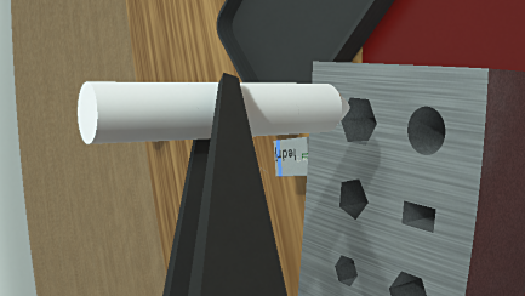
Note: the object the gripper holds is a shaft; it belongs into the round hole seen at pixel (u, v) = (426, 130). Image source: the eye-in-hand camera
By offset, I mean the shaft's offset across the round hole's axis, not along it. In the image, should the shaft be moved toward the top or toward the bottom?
Bottom
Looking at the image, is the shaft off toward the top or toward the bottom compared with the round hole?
It's off toward the top of the image.
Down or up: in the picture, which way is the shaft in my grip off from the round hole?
up
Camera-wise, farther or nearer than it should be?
Farther
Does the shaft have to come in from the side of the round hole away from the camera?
Yes
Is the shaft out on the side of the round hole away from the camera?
Yes
